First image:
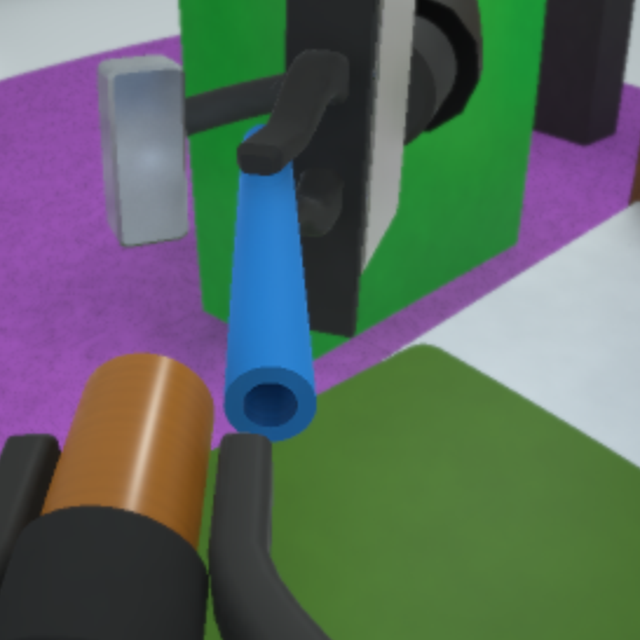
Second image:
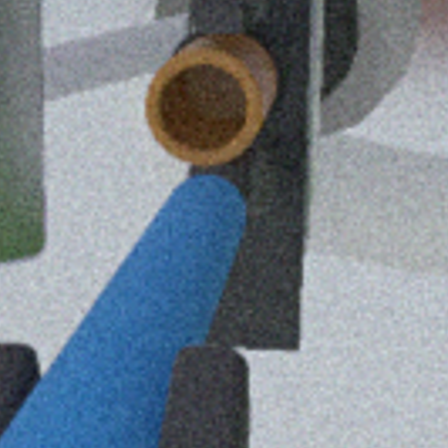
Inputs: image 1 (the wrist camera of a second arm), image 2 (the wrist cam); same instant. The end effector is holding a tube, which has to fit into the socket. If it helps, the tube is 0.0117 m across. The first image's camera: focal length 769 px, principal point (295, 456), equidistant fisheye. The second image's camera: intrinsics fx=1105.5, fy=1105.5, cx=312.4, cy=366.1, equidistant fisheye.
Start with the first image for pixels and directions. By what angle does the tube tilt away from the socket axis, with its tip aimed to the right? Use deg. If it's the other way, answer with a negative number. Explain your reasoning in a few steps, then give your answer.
Tip at (270, 405)
50 mm back along its center line: (267, 240)
If it were straight, that would be at (277, 236)
The difference has a component of 9.4 px to the left
At about 5.59 px/mm, that's 9.4 / 5.59 = 1.7 mm
Its back end leans asin(1.7 / 50) = 2° that way, so its tip points to the right
Answer: 2
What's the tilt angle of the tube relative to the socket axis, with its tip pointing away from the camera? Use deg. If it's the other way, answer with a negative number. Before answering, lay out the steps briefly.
Tip at (270, 405)
50 mm back along its center line: (267, 240)
If it were straight, that would be at (277, 236)
The difference has a component of 5.2 px further from the camera
At about 5.02 px/mm, that's 5.2 / 5.02 = 1.0 mm
Its back end leans asin(1.0 / 50) = 1° that way, so its tip points nearer to the camera
Answer: -1
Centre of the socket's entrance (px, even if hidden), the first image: (148, 407)
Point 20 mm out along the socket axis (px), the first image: (169, 324)
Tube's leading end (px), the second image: (205, 214)
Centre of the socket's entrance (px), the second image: (203, 108)
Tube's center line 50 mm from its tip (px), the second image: (148, 326)
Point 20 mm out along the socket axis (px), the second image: (181, 134)
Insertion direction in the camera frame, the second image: [0.04, -0.38, 0.92]
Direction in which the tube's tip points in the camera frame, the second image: [0.02, -0.35, 0.94]
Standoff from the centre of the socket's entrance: 1.1 mm
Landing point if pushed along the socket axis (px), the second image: (206, 212)
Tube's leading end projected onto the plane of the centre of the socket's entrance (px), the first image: (269, 410)
